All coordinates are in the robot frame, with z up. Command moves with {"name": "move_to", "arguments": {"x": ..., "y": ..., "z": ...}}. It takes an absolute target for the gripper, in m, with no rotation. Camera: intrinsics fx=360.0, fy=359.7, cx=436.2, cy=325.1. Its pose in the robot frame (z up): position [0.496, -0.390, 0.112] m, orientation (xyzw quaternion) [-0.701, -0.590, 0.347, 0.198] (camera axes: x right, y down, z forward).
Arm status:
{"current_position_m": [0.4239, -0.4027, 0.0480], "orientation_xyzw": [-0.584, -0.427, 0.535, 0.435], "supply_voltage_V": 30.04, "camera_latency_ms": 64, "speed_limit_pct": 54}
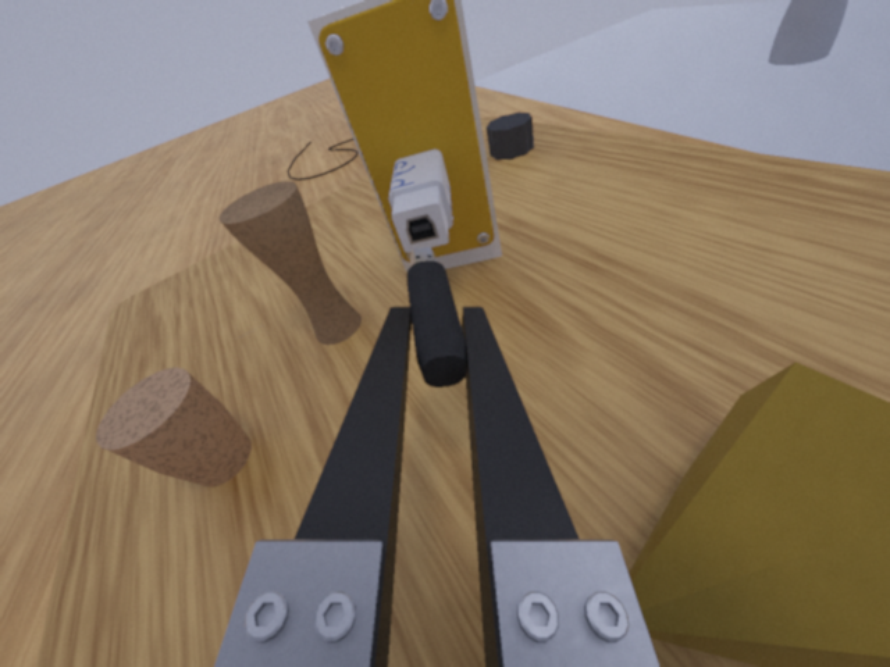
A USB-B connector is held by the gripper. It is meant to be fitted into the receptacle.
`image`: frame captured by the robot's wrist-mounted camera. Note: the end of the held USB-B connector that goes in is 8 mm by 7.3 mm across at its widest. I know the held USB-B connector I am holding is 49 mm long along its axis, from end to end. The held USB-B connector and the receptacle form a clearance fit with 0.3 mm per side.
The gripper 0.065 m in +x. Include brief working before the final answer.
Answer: Now at [0.4239, -0.4027, 0.0480]
Move by [0.0650, 0.0000, 0.0000]
x: 0.4239 + 0.0650 = 0.4889
y: -0.4027 + 0.0000 = -0.4027
z: 0.0480 + 0.0000 = 0.0480
So: {"name": "move_to", "arguments": {"x": 0.4889, "y": -0.4027, "z": 0.0480}}
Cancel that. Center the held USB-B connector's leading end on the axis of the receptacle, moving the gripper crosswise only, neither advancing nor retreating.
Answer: {"name": "move_to", "arguments": {"x": 0.4239, "y": -0.4022, "z": 0.0519}}
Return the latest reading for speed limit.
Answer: 54%
